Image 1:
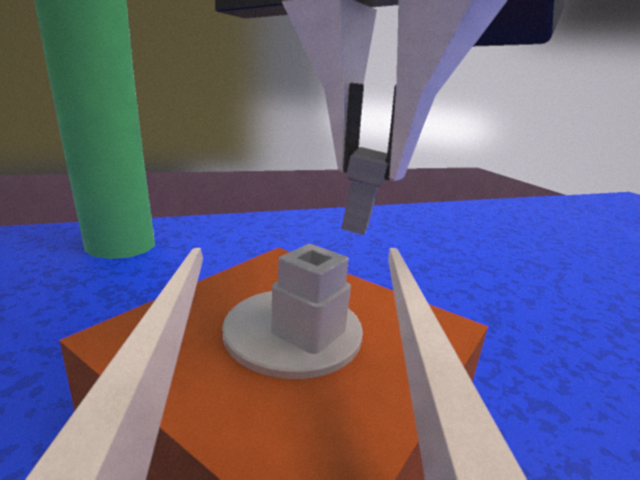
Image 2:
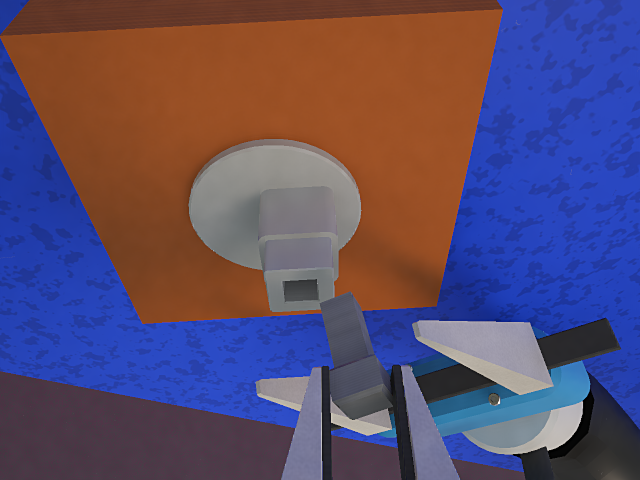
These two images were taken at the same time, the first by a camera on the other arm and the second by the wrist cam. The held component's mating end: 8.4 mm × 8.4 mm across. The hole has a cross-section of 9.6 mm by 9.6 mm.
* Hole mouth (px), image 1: [314, 257]
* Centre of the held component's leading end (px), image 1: [354, 227]
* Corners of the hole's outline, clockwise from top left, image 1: [295, 257], [311, 249], [332, 257], [317, 265]
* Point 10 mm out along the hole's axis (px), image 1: [316, 231]
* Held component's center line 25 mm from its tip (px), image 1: [370, 160]
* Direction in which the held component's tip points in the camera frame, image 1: [-0.16, 0.86, 0.48]
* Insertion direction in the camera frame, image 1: [-0.07, 0.92, 0.39]
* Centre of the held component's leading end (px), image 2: [340, 305]
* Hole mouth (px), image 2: [300, 291]
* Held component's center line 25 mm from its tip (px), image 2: [364, 396]
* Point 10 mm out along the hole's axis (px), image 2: [301, 320]
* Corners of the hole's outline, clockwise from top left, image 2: [282, 281], [317, 279], [318, 300], [285, 302]
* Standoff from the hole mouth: 12.1 mm
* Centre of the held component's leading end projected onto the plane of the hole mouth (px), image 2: [337, 269]
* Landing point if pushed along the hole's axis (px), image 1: [351, 258]

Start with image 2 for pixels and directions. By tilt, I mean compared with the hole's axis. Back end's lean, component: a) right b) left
a

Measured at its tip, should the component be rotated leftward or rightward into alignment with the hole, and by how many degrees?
Rightward, 8°

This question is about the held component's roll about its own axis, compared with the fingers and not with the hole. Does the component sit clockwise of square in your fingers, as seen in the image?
No

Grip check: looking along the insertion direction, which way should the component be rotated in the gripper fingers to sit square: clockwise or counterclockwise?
Clockwise

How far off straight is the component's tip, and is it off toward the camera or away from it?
2°, toward the camera

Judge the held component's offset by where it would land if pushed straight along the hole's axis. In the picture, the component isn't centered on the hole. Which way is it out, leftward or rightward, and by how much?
Rightward, 10.5 mm

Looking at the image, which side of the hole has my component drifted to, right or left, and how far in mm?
Right, 10.5 mm

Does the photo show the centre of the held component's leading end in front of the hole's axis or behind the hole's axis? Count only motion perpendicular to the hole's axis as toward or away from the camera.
In front

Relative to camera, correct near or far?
Far

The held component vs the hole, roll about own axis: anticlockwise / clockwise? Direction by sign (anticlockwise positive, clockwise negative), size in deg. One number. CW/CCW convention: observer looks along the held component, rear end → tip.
20

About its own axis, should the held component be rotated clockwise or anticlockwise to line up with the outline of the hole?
Clockwise

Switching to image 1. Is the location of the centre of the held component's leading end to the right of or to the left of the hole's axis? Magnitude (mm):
Right, 13.6 mm

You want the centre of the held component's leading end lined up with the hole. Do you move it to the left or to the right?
Left
